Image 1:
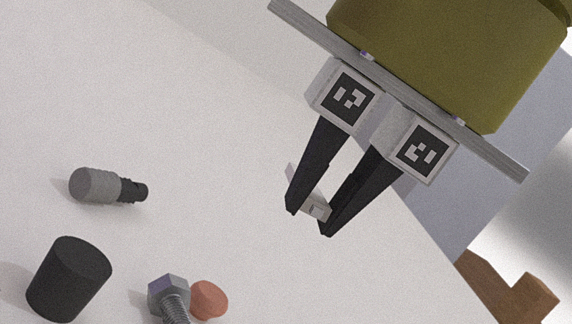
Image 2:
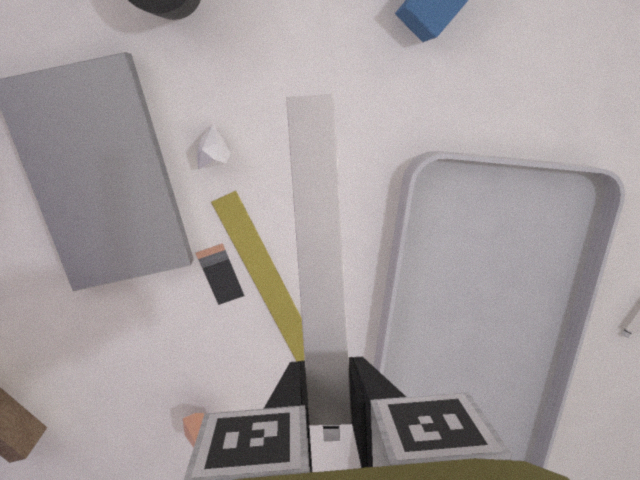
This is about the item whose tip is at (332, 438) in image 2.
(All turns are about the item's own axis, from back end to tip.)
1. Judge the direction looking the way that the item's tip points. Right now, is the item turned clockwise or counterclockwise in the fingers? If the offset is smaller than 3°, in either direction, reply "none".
Clockwise
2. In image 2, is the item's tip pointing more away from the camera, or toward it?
Away
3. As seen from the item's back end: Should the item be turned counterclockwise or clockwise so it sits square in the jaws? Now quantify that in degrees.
Counterclockwise, 7°
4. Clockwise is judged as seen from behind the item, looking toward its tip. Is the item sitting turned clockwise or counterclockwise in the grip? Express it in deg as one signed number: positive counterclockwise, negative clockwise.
-7
